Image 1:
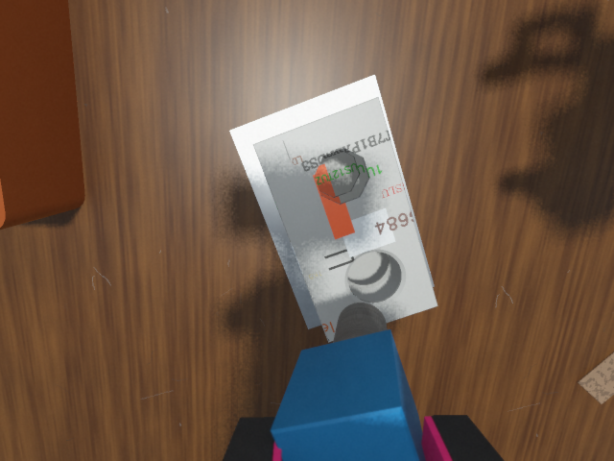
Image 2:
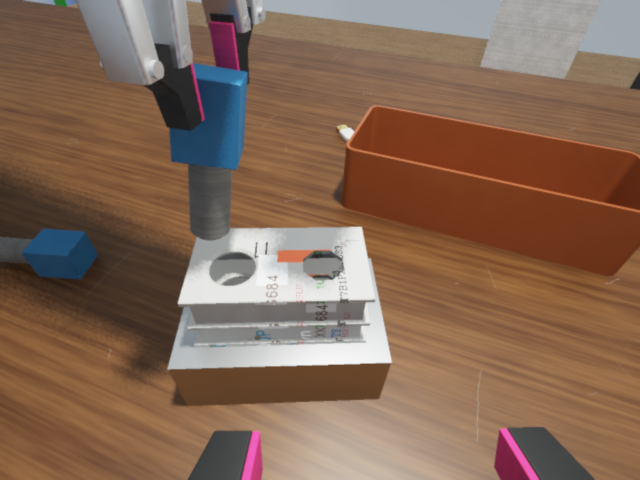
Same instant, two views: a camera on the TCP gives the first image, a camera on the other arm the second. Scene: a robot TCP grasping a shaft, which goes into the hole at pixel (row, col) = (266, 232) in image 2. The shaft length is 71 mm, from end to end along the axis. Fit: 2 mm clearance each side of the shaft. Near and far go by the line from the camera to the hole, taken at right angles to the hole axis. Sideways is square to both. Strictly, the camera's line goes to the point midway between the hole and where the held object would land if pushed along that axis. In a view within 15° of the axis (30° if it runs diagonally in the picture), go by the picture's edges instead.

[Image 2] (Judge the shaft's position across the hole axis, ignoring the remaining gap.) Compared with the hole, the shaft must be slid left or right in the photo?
Right
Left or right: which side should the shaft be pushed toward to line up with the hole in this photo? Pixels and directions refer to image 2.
right
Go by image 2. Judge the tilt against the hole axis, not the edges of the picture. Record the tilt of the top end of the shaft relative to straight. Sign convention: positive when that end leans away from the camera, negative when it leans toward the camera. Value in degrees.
8°
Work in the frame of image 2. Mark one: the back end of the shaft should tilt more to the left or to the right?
left
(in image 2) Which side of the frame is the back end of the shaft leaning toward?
Right
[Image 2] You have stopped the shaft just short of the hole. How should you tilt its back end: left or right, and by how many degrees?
Left, 11°
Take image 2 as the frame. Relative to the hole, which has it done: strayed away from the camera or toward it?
away
